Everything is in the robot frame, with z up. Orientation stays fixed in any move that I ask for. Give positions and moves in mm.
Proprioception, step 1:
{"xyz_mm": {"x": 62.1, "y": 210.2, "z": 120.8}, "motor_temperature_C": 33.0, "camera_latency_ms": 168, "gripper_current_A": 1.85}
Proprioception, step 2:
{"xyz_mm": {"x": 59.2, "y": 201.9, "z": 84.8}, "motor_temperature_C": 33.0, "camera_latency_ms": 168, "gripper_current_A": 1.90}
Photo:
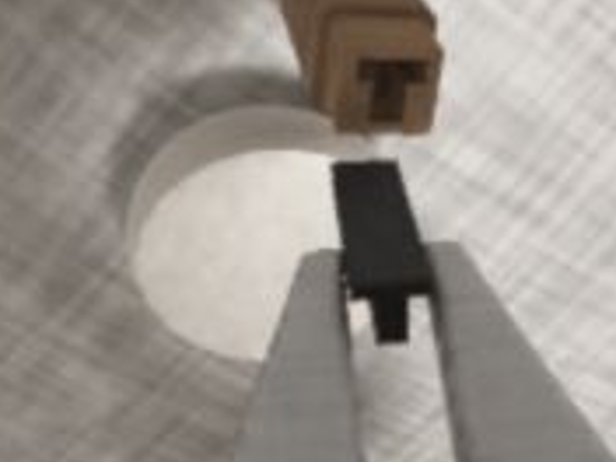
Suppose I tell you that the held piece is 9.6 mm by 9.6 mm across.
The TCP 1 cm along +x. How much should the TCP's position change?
{"x": 10.0, "y": 0.0, "z": 0.0}
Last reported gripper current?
1.90 A
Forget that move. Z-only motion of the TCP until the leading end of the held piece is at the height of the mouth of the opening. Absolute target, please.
{"x": 59.2, "y": 201.9, "z": 72.5}
